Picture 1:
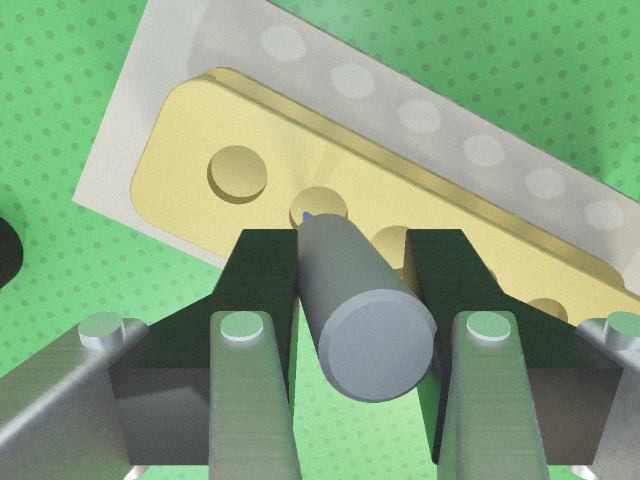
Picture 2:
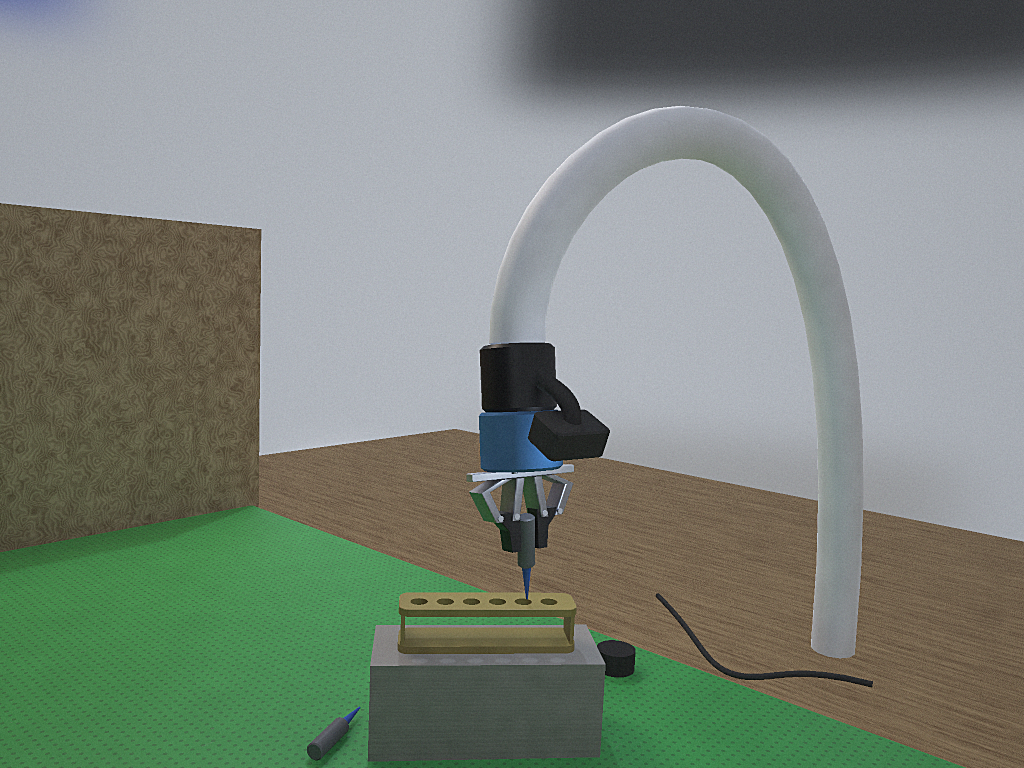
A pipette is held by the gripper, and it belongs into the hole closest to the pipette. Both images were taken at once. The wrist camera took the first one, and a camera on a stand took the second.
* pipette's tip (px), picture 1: (305, 214)
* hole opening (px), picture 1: (318, 214)
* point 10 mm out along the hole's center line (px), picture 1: (318, 229)
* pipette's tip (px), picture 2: (526, 598)
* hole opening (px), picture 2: (523, 601)
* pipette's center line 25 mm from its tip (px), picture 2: (526, 570)
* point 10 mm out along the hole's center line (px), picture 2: (523, 589)
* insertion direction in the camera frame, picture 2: [-0.04, 0.99, 0.11]
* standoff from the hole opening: 2.2 mm
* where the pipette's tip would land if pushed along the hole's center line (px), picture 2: (526, 601)
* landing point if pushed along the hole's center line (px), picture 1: (306, 211)

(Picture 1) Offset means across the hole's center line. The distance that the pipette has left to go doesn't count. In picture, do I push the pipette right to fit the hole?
Yes

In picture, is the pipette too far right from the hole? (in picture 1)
No

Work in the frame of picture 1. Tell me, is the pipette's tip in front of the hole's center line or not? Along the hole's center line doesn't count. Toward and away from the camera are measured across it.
yes

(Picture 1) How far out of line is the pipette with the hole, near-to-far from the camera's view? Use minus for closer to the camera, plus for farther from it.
-0.7 mm

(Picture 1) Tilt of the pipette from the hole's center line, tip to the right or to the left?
left

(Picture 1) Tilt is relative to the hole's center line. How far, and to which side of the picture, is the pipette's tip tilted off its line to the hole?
8° to the left

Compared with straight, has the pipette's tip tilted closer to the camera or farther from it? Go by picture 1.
Farther from the camera.

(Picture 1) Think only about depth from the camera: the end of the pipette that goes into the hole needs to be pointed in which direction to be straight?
Toward the camera

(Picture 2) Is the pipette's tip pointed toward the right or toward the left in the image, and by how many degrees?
Toward the right, 3°
